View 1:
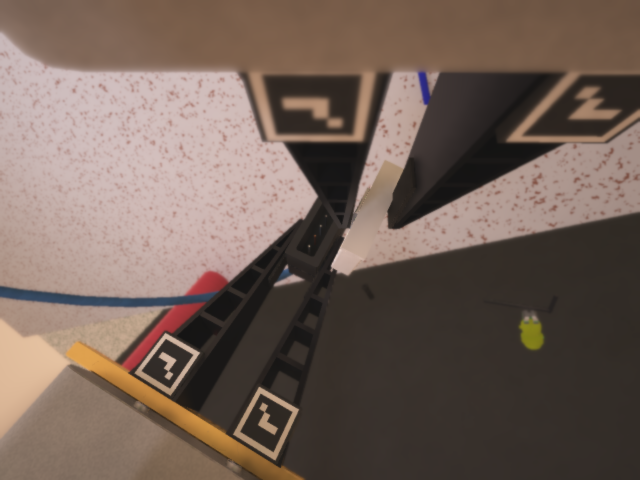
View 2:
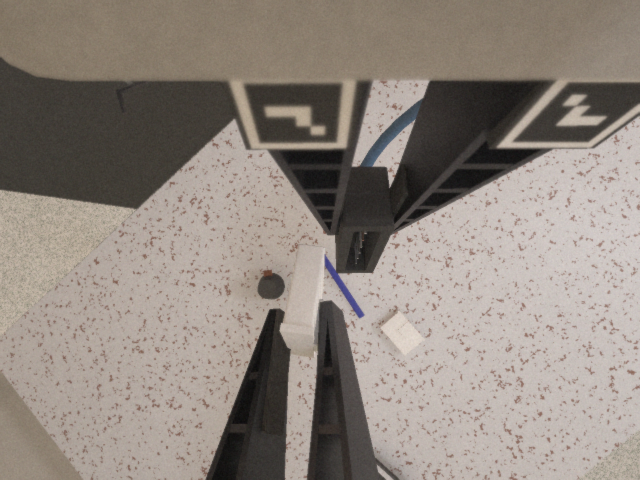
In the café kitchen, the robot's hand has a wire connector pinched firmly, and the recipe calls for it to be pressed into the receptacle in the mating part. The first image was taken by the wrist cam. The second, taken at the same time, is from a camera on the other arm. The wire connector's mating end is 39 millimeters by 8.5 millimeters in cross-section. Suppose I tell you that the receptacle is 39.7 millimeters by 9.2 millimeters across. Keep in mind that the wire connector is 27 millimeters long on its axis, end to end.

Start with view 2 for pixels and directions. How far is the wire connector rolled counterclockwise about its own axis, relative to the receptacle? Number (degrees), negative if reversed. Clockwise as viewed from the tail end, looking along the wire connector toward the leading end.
0
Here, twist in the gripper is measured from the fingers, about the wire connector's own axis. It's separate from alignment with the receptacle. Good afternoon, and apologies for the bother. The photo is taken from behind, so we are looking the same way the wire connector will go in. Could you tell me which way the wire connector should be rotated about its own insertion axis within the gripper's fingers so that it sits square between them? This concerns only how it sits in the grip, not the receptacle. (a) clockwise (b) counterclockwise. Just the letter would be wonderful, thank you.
b
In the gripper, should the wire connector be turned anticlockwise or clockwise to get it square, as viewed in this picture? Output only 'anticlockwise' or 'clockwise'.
anticlockwise
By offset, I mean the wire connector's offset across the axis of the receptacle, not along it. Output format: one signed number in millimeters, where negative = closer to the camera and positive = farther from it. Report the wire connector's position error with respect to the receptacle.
-5.0
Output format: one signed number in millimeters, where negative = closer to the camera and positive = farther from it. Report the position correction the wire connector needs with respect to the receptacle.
5.0
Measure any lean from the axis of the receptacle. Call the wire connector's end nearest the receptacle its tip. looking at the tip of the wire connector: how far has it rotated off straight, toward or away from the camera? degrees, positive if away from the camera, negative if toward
+4°
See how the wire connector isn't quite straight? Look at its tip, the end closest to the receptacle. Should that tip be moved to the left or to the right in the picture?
Left
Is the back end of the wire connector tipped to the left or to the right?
left
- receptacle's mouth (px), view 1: x=323, y=219
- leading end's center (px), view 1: x=358, y=233
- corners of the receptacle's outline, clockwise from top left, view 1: x=332, y=185, x=349, y=192, x=313, y=257, x=295, y=249
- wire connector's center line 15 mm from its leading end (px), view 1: x=367, y=219
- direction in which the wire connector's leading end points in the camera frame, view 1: [-0.12, 0.37, 0.92]
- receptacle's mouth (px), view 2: x=360, y=253
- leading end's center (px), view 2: x=312, y=269
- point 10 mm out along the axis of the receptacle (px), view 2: x=362, y=278
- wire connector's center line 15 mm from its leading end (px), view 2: x=305, y=309
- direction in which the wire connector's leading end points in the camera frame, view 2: [0.14, -0.86, 0.48]
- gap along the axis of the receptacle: 7.5 mm
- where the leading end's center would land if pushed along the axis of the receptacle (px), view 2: x=312, y=250
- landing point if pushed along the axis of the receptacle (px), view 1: x=356, y=241
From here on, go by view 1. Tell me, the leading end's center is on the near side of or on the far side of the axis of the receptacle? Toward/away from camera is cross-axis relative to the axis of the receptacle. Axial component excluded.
near side
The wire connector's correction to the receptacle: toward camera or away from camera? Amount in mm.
Away from camera, 9.0 mm.
